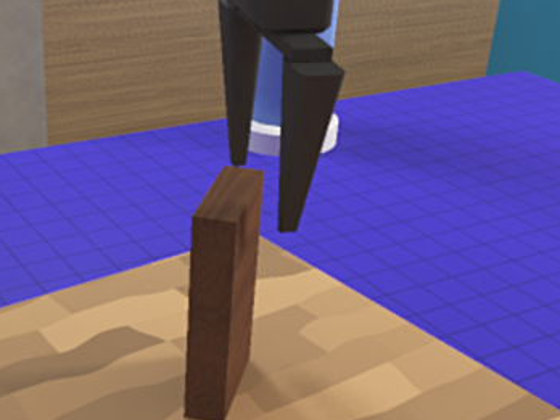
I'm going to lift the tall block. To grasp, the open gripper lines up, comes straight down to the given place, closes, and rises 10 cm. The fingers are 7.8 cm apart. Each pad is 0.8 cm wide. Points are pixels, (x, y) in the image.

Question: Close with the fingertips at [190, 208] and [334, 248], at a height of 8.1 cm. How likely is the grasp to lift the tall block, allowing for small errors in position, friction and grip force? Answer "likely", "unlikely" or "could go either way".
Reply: likely
